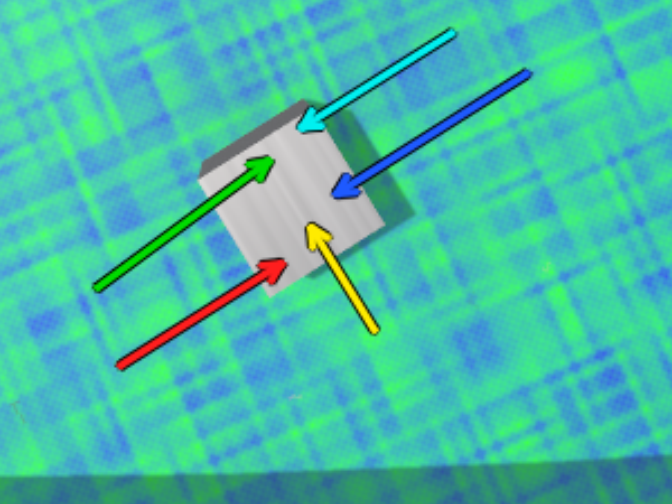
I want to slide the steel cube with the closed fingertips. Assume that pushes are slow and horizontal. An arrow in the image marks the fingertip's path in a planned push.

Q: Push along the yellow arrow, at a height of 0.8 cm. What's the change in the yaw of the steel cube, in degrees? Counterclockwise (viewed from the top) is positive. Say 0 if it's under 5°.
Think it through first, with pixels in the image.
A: The push goes from [374, 330] to [310, 227].
In the image, it goes mostly up.
The center of mass is at [287, 190].
The push's line passes through the center of mass.
Pushing up, through the center of mass, slides it with almost no turn.
Answer: 0
